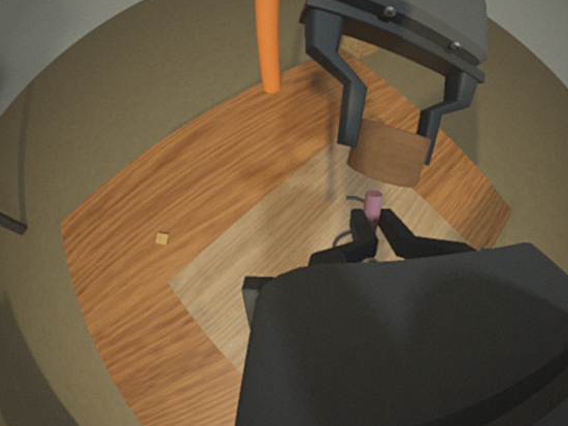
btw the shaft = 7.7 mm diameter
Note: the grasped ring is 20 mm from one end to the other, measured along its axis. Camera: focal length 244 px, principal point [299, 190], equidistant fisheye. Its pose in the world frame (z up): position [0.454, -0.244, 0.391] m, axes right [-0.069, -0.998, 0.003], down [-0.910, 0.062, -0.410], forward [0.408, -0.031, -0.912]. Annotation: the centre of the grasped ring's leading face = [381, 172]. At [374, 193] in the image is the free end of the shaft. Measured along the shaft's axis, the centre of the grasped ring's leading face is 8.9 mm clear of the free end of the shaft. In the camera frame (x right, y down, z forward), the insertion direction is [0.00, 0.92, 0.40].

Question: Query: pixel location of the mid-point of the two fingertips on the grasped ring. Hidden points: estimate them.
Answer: [386, 155]

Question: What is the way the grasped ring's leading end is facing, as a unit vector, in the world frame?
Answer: [-0.67, 0.25, -0.69]

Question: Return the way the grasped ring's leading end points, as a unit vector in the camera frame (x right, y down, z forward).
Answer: [-0.21, 0.91, 0.35]

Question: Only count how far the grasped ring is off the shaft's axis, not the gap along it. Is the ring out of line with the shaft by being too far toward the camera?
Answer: No

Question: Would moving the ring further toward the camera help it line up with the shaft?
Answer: Yes

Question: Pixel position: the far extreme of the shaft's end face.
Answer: [374, 190]

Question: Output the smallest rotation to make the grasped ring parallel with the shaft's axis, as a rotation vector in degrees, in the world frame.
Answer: [-9, -2, 8]

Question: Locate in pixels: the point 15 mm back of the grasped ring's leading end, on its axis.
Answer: [391, 139]

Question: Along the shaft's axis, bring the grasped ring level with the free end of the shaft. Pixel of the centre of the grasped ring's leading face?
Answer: [379, 192]

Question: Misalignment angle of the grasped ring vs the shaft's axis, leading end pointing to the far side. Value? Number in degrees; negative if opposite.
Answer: -6.1
